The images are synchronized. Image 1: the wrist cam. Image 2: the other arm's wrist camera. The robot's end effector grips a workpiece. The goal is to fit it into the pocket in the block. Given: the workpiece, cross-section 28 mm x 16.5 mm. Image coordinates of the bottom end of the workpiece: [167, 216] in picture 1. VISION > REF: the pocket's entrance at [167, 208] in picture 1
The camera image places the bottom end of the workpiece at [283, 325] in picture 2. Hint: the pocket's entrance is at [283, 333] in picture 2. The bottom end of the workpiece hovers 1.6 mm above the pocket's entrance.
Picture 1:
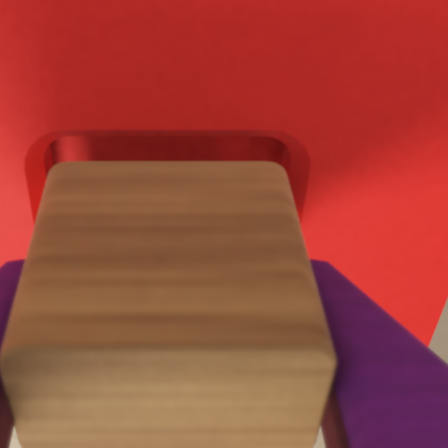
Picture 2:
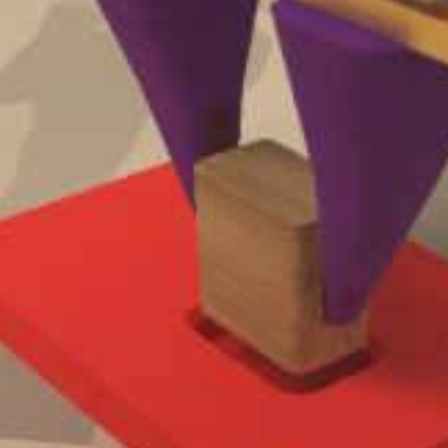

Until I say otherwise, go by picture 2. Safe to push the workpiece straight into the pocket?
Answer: Yes. It's lined up and straight, so push it straight in.
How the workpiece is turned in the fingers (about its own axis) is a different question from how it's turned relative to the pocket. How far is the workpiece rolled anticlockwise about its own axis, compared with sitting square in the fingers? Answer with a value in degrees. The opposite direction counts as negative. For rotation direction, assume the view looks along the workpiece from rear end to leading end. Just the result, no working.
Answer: 0.0
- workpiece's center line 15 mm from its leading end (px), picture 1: [167, 306]
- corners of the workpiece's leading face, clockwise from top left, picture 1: [45, 160], [289, 160], [274, 265], [60, 265]
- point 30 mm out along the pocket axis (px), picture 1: [167, 419]
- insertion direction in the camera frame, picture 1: [0.00, -0.61, 0.79]
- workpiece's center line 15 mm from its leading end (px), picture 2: [282, 247]
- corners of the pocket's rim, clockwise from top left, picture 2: [187, 316], [271, 281], [382, 351], [296, 392]
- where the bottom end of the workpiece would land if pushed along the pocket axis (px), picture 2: [283, 333]
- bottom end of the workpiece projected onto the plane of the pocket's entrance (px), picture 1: [167, 208]
